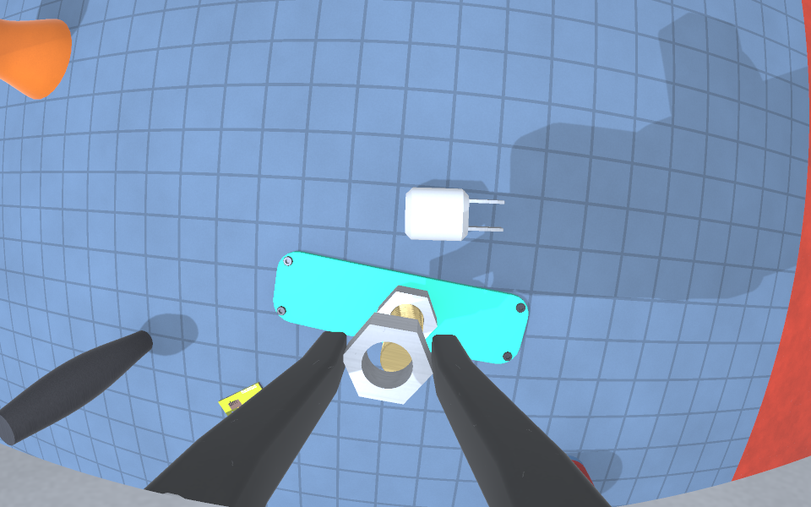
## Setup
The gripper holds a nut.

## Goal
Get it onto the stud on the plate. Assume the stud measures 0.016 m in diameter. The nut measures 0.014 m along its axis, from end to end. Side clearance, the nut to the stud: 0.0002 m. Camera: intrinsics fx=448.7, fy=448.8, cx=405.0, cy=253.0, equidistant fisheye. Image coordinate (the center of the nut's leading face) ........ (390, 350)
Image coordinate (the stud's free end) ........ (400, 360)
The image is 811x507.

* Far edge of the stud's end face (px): (397, 377)
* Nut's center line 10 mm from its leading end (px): (388, 361)
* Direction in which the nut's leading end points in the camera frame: [0.05, -0.16, 0.99]
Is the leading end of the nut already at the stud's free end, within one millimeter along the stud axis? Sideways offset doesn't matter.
No
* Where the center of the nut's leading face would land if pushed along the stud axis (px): (392, 341)
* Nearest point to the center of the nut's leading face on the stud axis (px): (399, 369)
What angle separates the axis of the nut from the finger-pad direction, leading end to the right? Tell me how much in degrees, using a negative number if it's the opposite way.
3.1
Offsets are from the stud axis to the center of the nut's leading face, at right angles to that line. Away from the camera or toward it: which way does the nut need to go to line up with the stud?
away
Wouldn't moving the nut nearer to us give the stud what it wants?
No
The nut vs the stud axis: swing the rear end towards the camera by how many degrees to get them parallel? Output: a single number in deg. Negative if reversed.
0.0
